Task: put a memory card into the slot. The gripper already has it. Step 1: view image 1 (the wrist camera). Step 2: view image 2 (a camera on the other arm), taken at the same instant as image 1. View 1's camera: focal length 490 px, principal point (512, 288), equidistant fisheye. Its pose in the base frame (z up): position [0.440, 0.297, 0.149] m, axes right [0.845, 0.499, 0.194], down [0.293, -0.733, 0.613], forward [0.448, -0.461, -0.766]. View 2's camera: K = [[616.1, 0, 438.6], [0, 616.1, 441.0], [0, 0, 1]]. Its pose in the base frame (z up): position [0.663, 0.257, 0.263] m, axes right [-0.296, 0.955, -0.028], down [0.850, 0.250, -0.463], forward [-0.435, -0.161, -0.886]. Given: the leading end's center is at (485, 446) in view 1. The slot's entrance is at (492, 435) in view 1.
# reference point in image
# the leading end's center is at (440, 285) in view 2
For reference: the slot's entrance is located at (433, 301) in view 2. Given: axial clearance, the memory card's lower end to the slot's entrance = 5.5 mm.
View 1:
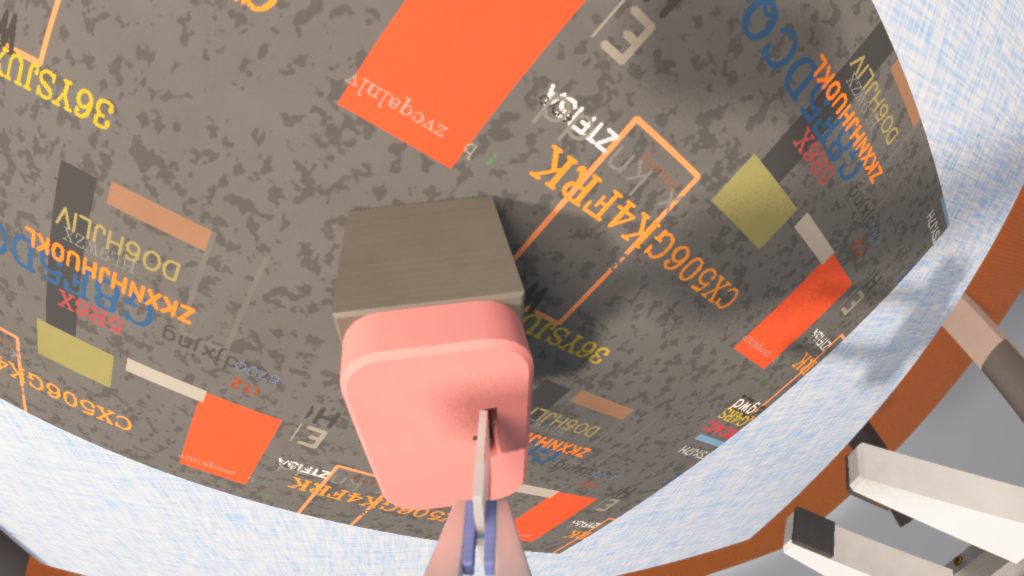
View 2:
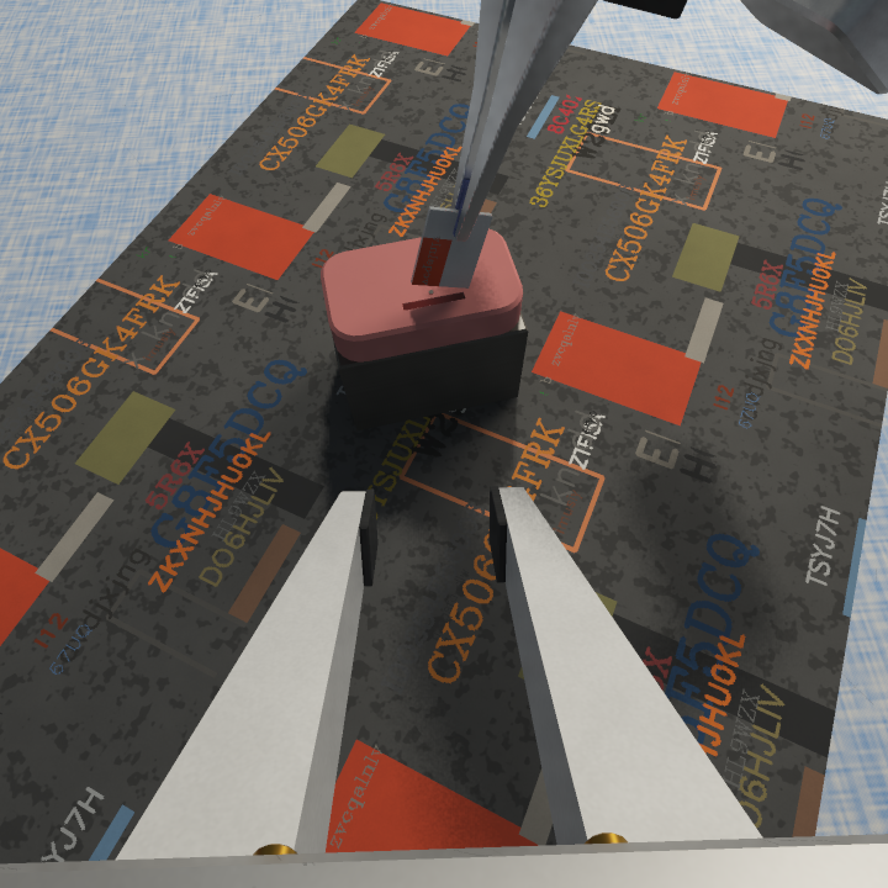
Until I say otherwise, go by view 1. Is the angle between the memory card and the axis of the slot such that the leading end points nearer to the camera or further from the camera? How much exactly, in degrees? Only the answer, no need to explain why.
further, 19°
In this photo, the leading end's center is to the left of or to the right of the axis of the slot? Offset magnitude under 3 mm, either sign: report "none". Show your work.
Leading end at (485, 446), slot at (492, 435)
Gap along the axis ≈ 5.5 mm
Pushed straight in, it lands at (482, 429)
Its miss has a component of 8.2 px to the left
Scale that way ≈ 3.56 px/mm
Offset = 8.2 / 3.56 = 2.3 mm
=> none
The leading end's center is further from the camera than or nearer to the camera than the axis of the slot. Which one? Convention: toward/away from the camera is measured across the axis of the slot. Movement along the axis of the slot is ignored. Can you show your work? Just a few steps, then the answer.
View 1: leading end at (485, 446), slot at (492, 435)
View 2: leading end at (440, 285), slot at (433, 301)
Let g be the gap along the axis, d the offset away from view 1's camera, and s the offset to the right in view 1
s ≈ -2.3 mm
In view 1 it looks 2.6 mm out along the axis: 0.83 g + 0.56 d + 0.01 s = 2.6
In view 2 it looks 2.8 mm across the axis (right is positive): -0.97 d + 0.26 s = 2.8
Solving: g = 5.5 mm, d = -3.5 mm
=> nearer
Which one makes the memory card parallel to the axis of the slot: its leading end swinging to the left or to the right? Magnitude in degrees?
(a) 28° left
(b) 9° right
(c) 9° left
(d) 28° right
c
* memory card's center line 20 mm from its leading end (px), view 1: (482, 497)
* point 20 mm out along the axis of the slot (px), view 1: (505, 496)
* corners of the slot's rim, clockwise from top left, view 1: (485, 409), (497, 407), (498, 457), (487, 458)
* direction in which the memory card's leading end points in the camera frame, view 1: [-0.01, -0.35, 0.94]
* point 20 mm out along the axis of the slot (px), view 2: (431, 265)
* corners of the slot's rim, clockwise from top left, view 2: (402, 304), (463, 292), (465, 298), (403, 310)
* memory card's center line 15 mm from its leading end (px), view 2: (449, 252)
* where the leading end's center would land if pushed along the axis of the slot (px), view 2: (440, 294)
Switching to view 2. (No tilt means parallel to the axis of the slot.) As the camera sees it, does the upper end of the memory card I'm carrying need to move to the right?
No
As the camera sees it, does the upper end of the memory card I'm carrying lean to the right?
Yes
